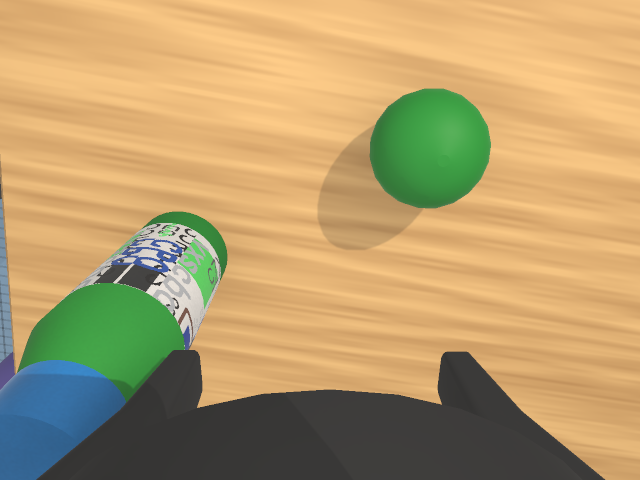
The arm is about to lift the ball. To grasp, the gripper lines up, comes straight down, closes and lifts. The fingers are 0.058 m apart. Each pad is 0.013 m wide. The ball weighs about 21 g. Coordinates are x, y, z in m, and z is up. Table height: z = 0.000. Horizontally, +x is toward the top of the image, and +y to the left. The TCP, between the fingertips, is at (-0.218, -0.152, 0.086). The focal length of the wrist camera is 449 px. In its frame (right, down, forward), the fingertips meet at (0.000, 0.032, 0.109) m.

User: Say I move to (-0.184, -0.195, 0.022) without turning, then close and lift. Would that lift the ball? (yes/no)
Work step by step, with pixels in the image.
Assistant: Open fingertips: (358, 177) and (523, 178)
Their height above the table: 0.022 m
Way in: clear.
The fingers overlap it by 0.018 m from their tips.
Width at the pads: 0.038 m
Once gripped, the pads press on it about 20° from head-on.
Weight: about 21 g
Center of mass: (428, 149), 0.009 m horizontally from the middle of where it's gripped
The pads can hold that.
Answer: yes

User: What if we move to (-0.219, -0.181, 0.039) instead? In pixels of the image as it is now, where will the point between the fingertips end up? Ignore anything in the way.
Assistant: (404, 287)

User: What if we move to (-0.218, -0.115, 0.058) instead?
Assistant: (197, 314)

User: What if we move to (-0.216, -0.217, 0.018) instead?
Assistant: (489, 256)

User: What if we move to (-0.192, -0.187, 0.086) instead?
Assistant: (475, 275)

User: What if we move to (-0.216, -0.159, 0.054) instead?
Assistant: (343, 302)

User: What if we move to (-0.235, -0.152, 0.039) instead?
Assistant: (319, 330)

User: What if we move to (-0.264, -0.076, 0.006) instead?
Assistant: (147, 345)
